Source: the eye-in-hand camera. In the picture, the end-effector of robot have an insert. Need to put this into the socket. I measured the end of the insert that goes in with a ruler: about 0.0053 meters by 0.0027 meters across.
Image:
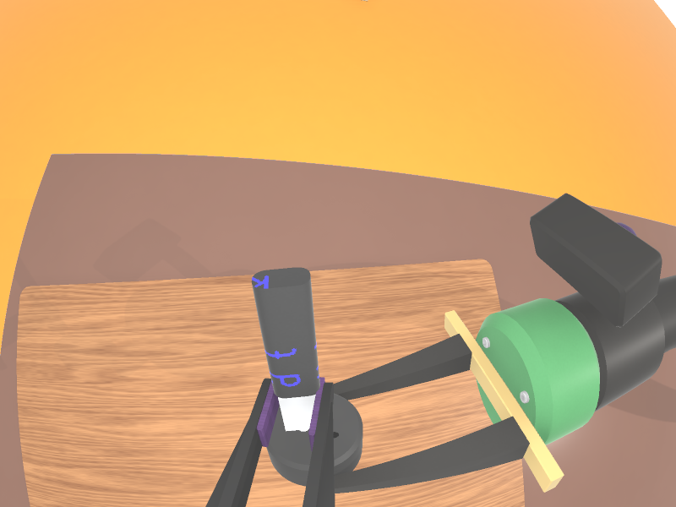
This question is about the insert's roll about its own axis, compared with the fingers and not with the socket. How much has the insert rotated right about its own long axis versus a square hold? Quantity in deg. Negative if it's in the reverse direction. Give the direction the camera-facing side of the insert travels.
13
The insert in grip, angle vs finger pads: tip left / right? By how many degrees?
0 deg
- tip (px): (304, 429)
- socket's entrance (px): (331, 435)
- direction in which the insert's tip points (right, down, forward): [0.03, 0.87, 0.49]
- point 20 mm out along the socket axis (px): (329, 403)
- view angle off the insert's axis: 34 deg
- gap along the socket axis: 4.9 mm
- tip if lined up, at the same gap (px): (331, 428)
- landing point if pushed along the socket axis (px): (305, 436)
